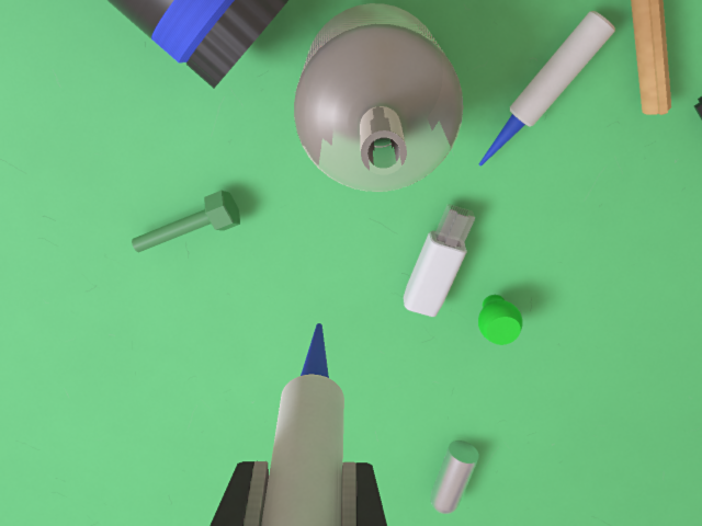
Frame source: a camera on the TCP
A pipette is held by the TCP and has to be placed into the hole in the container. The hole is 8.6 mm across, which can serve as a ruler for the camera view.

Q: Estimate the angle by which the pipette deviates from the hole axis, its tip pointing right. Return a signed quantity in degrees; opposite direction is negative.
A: 0

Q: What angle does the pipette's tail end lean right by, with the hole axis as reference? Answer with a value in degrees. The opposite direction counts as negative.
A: 0

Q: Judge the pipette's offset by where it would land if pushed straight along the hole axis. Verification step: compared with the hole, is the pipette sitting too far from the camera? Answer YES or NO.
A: YES

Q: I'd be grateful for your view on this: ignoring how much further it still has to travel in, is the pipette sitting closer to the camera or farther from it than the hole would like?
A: farther

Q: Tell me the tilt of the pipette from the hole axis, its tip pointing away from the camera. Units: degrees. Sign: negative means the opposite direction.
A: 0

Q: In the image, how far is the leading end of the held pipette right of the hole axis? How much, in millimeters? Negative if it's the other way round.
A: -15.8

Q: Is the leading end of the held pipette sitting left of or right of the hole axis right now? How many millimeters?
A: left, 15.8 mm

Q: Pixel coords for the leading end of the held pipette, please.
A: (319,325)

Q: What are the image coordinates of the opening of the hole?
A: (383,153)

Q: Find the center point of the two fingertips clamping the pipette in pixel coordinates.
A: (305,470)

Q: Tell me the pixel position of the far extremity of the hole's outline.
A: (383,168)

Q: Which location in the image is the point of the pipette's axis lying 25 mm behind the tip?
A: (312,400)

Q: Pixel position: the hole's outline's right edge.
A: (399,153)

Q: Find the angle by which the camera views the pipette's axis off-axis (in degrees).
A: 34 degrees

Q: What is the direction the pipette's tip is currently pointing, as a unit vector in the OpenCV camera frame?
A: [0.01, -0.47, 0.88]

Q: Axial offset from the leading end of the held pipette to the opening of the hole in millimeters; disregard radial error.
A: 46.6 mm

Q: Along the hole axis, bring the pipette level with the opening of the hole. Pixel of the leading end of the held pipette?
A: (326,234)

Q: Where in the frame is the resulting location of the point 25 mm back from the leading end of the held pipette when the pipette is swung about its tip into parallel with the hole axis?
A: (313,400)

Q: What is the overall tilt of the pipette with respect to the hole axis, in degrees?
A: 0 degrees
